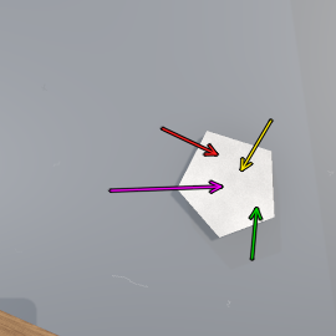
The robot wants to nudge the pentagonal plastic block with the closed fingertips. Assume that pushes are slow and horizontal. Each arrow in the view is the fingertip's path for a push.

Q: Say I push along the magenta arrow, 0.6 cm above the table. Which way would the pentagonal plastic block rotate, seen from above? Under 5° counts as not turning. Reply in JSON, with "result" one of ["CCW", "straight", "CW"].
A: {"result": "straight"}
